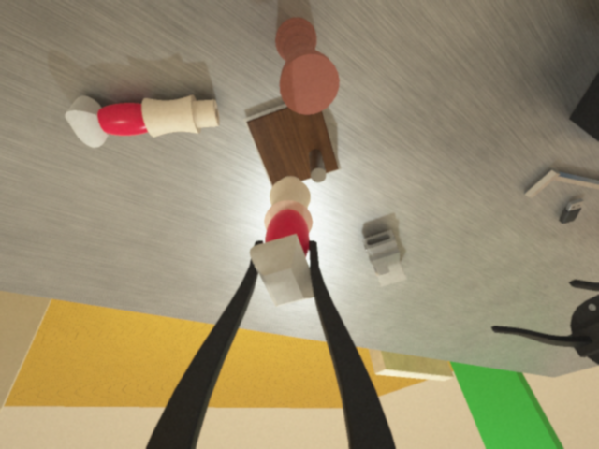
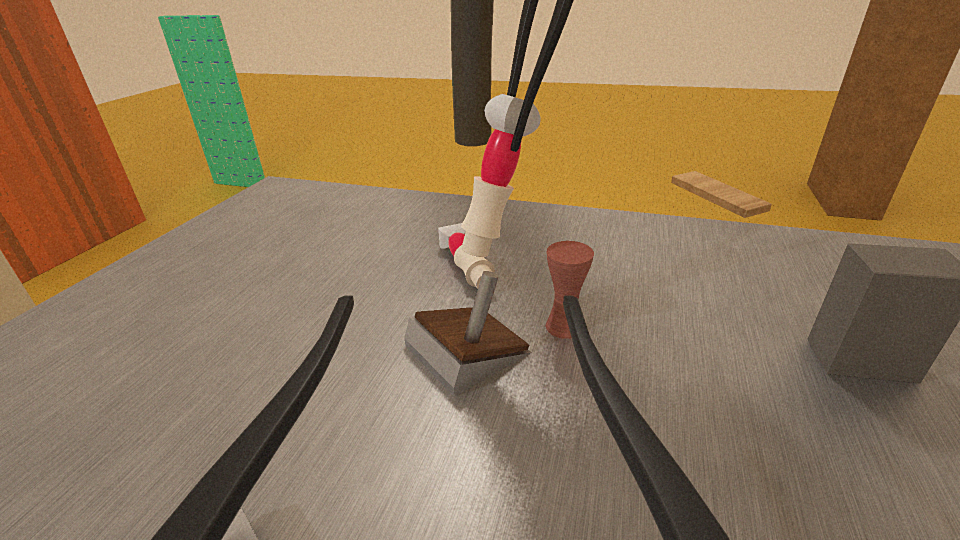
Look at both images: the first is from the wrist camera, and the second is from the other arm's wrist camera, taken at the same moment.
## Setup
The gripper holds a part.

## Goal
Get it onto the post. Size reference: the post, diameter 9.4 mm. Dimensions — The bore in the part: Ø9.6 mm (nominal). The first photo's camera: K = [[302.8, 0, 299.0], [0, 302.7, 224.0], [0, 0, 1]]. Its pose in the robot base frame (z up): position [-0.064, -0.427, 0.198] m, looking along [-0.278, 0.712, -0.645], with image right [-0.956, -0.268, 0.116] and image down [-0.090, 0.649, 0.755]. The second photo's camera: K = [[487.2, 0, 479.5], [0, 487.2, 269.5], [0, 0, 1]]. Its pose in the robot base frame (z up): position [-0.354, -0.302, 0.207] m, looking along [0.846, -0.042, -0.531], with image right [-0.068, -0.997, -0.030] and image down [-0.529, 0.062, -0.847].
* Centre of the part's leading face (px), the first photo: [290, 188]
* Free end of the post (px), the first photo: [318, 175]
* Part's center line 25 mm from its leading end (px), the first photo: [289, 207]
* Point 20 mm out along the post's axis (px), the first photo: [320, 188]
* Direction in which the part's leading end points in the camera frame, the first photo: [0.00, -0.49, 0.87]
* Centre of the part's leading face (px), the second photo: [474, 251]
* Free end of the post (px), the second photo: [490, 274]
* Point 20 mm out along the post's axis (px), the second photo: [500, 241]
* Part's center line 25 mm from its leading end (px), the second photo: [485, 211]
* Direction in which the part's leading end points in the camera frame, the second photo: [-0.26, 0.91, 0.31]
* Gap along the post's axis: 6.3 mm
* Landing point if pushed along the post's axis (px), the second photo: [471, 261]
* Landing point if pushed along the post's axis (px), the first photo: [290, 184]
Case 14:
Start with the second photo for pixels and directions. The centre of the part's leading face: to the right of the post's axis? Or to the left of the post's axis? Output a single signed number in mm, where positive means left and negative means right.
+12.5
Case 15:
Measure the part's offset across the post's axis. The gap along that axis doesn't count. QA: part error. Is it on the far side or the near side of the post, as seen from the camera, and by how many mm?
Far side, 12.6 mm
